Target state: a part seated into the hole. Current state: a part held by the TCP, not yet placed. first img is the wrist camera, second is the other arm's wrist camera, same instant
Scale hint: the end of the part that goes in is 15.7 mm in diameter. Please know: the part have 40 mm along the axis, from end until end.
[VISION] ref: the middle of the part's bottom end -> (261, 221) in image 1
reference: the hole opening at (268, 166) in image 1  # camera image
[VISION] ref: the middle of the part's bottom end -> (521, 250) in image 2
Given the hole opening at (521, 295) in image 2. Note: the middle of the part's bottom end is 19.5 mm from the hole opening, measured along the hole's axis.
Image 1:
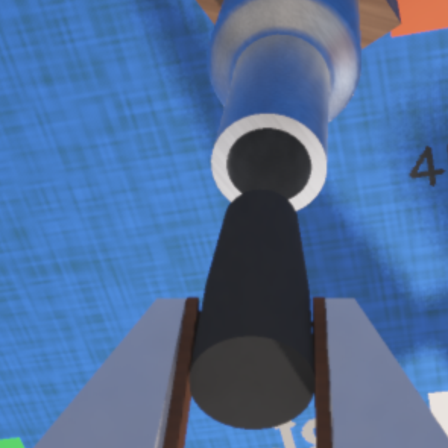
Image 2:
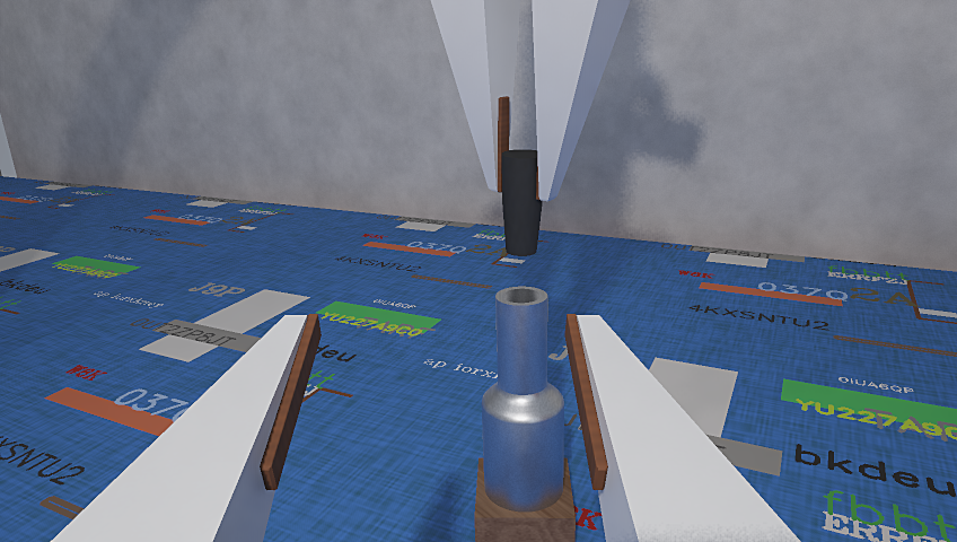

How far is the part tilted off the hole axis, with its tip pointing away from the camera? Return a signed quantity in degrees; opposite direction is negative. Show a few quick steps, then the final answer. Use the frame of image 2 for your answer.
If it were straight, the part would be seen about 72° from end-on
It's seen about 70° from end-on
Its back end leans 72 - 70 = 2° closer to the camera, so its tip points farther from the camera
=> 2
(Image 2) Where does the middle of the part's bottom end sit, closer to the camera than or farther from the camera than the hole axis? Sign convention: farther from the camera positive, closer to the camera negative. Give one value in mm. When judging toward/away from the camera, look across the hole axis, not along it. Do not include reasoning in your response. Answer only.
0.1
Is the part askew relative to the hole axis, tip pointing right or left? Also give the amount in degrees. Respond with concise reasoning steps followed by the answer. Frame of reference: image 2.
Tip at (521, 250)
30 mm back along its center line: (522, 178)
If it were straight, that would be at (520, 177)
The difference has a component of 2.3 px right
At about 2.57 px/mm, that's 2.3 / 2.57 = 0.9 mm
Its back end leans asin(0.9 / 30) = 2° that way, so its tip points left
=> 2° left
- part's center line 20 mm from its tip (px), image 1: (257, 293)
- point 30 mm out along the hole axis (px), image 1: (255, 256)
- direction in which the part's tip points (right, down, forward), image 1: [0.00, -0.56, 0.83]
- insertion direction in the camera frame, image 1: [0.05, -0.55, 0.84]
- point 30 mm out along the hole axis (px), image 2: (520, 225)
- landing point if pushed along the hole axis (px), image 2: (521, 295)
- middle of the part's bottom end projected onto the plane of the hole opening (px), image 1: (269, 166)
